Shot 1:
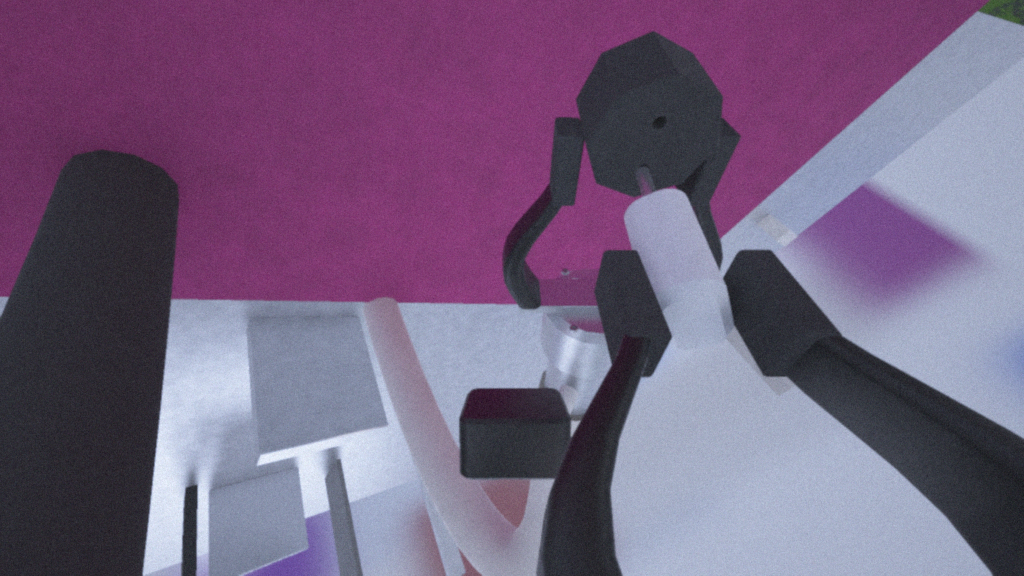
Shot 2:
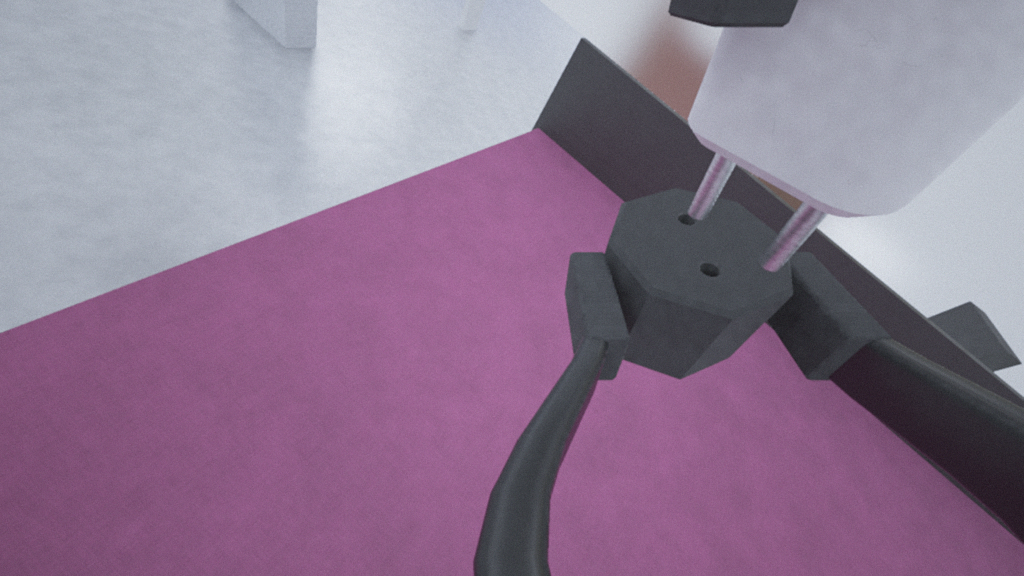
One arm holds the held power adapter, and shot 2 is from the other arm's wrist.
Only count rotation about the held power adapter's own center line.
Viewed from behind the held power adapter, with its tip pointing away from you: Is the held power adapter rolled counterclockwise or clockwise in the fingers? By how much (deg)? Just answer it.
32° counterclockwise
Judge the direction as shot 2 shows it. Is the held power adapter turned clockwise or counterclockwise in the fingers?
Counterclockwise
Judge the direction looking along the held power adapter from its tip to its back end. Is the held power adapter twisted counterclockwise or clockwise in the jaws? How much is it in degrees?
32° clockwise
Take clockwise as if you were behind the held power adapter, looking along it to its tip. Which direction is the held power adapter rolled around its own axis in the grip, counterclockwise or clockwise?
Counterclockwise
